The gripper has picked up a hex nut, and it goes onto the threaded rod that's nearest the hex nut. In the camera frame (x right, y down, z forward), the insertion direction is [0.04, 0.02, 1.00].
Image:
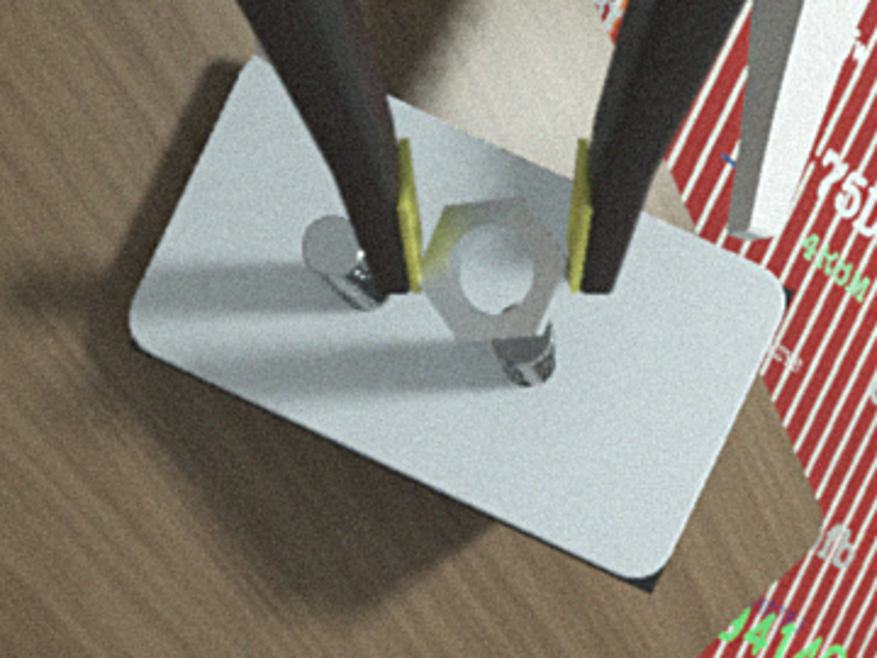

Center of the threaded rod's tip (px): [522, 334]
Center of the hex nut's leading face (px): [500, 273]
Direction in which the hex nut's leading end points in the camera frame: [0.11, -0.15, 0.98]
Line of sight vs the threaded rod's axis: 9.9°

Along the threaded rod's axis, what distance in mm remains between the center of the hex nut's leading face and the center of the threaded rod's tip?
Unclear when looking along the axis: probably 25 to 46 mm. A side view would settle it.
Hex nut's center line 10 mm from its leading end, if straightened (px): [495, 258]
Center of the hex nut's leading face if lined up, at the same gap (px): [512, 293]
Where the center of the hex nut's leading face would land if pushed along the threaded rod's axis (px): [512, 318]

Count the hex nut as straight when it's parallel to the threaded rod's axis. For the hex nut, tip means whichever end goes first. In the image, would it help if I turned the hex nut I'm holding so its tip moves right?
No

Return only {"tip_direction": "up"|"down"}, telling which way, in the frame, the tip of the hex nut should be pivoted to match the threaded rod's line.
{"tip_direction": "down"}

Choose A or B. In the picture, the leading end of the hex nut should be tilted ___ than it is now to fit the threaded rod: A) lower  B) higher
A

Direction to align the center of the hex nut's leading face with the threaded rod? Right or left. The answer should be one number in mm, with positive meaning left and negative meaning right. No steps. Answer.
-1.8

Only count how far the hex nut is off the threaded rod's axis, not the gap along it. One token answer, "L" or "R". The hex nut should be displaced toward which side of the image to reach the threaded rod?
R

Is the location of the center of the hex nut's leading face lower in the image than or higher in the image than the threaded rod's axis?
Higher
